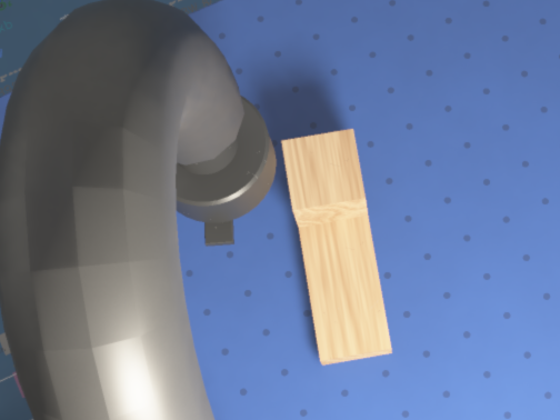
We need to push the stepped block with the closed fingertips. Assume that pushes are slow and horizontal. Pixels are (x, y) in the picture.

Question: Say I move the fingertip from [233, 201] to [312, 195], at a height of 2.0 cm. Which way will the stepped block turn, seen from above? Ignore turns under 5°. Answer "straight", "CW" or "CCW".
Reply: CW
